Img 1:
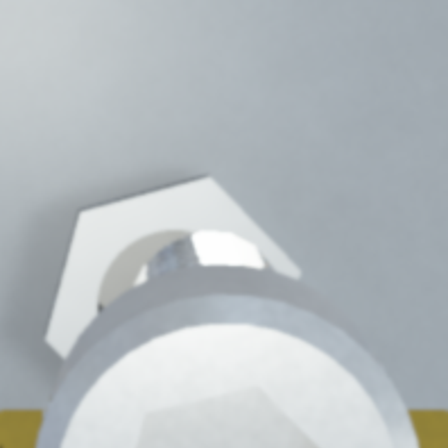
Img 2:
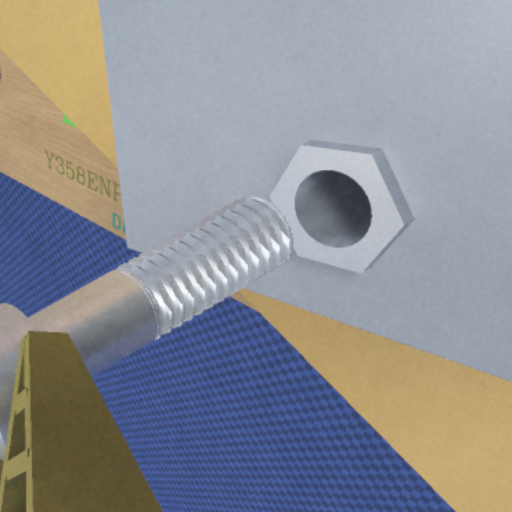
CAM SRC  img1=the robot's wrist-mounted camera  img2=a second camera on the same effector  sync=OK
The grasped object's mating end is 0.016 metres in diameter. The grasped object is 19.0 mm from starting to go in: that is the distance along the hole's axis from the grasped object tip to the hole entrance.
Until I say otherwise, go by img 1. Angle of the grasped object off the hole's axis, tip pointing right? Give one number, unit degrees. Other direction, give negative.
6

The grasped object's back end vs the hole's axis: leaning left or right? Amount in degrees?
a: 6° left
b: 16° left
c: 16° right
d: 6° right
a

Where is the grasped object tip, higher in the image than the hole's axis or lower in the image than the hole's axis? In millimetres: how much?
higher, 3.0 mm

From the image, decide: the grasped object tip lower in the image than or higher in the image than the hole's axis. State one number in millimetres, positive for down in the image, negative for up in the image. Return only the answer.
-3.0

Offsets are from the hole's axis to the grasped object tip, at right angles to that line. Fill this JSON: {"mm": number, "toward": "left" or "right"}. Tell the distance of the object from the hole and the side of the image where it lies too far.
{"mm": 1.6, "toward": "right"}

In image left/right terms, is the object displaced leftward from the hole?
No
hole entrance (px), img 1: (172, 305)
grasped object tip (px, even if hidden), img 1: (207, 307)
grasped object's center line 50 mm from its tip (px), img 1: (218, 418)
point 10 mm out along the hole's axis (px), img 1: (182, 321)
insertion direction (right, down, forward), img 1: [0.00, -0.22, 0.97]
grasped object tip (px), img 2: (262, 230)
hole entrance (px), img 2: (331, 209)
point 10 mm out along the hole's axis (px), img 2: (298, 228)
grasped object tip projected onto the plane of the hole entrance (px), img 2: (327, 194)
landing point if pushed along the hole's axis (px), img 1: (187, 279)
